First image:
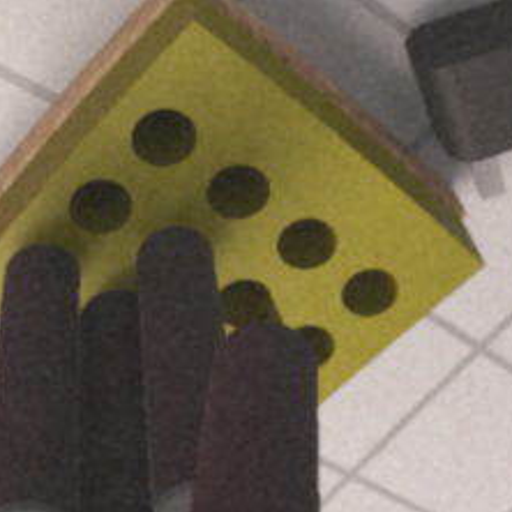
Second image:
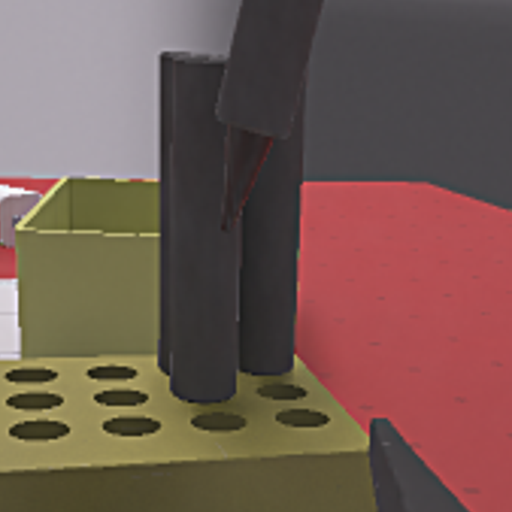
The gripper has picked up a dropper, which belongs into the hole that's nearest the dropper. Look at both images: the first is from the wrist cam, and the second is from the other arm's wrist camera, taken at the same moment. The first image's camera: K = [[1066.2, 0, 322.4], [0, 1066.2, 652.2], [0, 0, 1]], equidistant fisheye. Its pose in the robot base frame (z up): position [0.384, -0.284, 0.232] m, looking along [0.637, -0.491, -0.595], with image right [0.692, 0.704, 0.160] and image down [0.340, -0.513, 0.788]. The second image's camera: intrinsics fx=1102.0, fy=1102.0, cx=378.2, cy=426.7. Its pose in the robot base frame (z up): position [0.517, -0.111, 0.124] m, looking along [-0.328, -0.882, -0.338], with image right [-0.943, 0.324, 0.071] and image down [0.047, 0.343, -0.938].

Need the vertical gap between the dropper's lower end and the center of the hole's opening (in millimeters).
44 mm
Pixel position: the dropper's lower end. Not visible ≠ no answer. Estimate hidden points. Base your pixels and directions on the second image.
(226, 231)
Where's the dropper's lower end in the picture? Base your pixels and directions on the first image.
(269, 304)
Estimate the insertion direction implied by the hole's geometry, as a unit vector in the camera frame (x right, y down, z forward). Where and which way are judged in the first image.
[-0.16, -0.79, 0.60]
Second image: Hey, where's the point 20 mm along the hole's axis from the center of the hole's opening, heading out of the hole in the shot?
(221, 337)
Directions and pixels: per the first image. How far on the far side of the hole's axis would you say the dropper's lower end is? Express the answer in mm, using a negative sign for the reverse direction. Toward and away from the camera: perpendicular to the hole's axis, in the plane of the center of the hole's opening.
-1
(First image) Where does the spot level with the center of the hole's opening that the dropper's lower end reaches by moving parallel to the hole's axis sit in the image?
(242, 186)
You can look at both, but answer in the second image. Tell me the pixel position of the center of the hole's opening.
(219, 421)
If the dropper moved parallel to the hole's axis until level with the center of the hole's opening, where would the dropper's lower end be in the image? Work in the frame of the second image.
(221, 424)
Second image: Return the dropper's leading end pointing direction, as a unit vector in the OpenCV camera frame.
[-0.27, 0.92, 0.27]
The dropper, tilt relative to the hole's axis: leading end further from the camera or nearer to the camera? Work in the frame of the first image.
Further
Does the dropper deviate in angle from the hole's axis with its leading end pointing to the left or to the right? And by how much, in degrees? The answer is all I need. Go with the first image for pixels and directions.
Right, 7 deg
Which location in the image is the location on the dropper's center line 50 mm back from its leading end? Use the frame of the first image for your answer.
(258, 467)
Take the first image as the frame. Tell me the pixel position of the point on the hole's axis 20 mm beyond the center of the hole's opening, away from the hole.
(249, 240)
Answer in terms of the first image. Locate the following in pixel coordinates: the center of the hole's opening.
(238, 192)
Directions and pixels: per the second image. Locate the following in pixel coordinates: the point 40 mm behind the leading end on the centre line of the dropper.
(272, 42)
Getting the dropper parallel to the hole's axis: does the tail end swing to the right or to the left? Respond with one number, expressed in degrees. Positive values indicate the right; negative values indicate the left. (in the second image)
-12
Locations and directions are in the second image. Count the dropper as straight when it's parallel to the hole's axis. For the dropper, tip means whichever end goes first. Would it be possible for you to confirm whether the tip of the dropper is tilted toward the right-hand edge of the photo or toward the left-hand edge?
It is tilted toward the left-hand edge.
